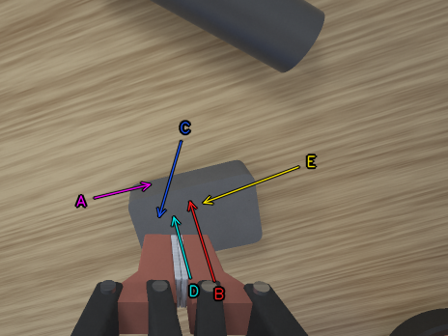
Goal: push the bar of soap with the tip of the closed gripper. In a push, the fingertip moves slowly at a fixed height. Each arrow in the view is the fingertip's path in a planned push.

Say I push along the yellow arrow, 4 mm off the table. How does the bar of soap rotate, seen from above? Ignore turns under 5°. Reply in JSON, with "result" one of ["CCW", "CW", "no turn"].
{"result": "no turn"}
